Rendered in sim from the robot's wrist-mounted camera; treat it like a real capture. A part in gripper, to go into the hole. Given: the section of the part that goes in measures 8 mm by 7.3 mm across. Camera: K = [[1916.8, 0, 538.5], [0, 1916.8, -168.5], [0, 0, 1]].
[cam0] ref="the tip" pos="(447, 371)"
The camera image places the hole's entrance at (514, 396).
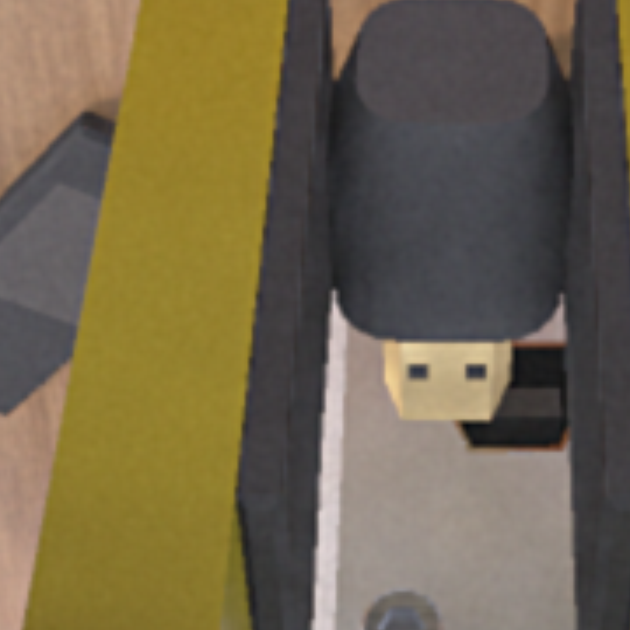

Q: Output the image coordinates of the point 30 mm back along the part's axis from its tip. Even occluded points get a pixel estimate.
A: (452, 64)

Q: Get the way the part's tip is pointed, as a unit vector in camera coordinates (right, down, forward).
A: [-0.04, 0.74, 0.67]

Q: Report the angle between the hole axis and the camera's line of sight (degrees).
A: 32 deg

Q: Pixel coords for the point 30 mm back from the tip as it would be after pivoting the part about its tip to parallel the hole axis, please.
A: (452, 64)

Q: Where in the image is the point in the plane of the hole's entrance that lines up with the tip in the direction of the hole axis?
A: (446, 424)

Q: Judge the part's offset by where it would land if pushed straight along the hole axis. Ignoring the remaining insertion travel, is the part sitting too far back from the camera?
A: No.

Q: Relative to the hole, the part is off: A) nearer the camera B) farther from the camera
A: A

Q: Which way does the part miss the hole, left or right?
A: left

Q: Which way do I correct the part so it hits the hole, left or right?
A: right
